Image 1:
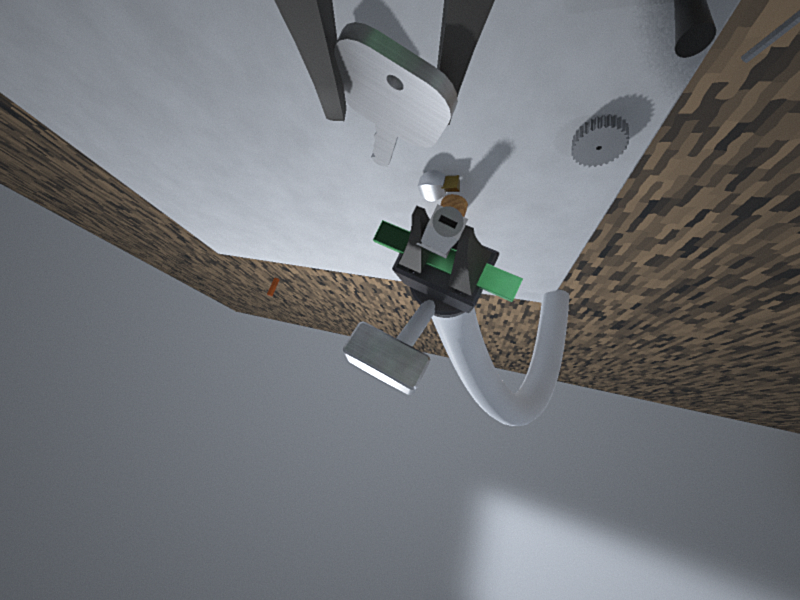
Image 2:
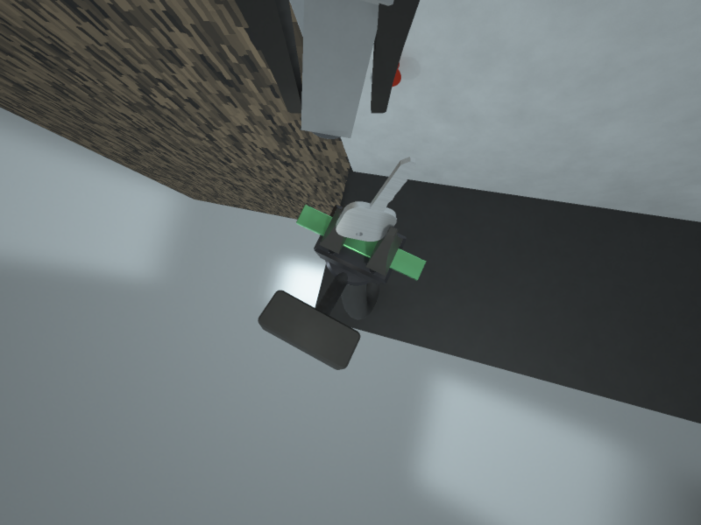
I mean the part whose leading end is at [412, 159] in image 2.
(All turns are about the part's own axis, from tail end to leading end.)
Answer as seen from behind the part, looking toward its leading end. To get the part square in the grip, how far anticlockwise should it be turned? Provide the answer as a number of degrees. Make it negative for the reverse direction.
23
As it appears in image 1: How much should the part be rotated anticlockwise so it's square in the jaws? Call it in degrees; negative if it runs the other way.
23
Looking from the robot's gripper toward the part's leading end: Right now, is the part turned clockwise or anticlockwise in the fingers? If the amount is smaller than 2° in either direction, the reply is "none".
clockwise
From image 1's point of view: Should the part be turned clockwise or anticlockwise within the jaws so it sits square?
anticlockwise
